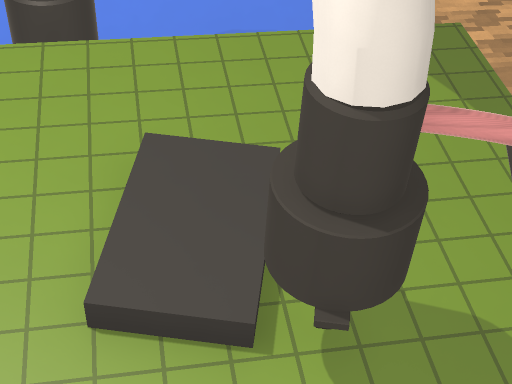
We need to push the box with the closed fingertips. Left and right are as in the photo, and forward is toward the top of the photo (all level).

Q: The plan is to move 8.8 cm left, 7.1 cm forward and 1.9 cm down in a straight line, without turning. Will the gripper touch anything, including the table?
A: Yes.
